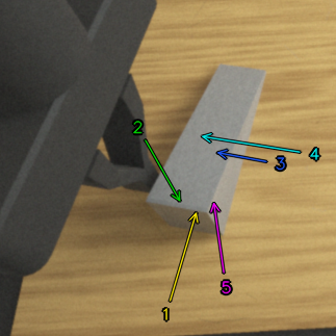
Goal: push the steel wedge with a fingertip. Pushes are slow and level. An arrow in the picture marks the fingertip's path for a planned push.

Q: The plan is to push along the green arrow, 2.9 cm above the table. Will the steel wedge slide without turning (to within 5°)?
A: No.
